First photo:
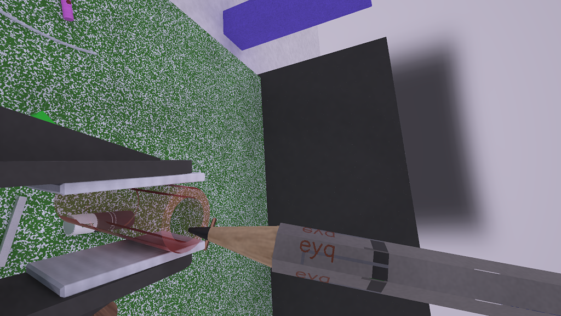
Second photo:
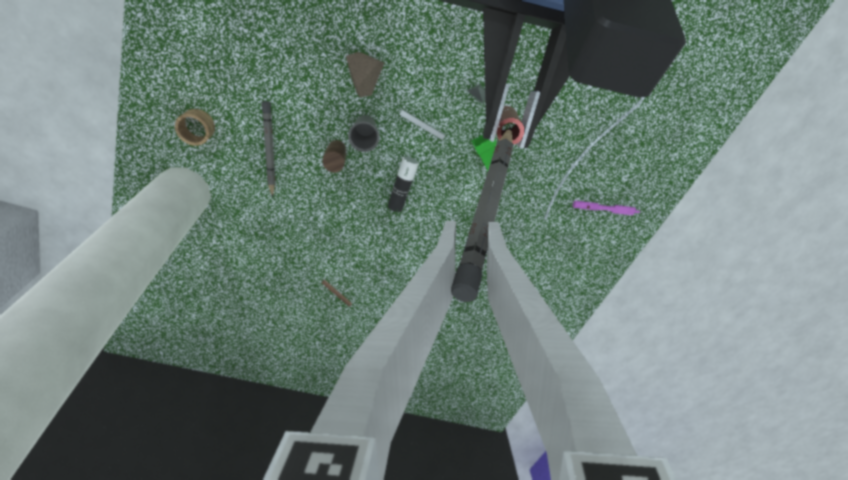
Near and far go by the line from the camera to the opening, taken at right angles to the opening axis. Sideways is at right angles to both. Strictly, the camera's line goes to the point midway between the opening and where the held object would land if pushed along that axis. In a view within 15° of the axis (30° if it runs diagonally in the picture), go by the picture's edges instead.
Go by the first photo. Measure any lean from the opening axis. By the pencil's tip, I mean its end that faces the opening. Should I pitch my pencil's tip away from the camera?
Yes.
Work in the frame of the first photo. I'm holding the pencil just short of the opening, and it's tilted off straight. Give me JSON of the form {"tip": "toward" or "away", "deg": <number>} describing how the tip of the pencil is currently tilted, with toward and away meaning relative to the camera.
{"tip": "toward", "deg": 21}
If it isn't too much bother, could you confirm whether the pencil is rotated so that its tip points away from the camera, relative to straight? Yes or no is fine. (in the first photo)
No
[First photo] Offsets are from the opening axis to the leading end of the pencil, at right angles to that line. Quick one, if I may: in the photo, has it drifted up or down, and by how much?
Down, 2 mm
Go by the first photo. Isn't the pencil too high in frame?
No
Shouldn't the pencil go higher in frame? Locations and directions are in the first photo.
Yes
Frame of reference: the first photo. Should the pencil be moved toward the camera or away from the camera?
away from the camera
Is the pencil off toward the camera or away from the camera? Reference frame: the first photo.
toward the camera
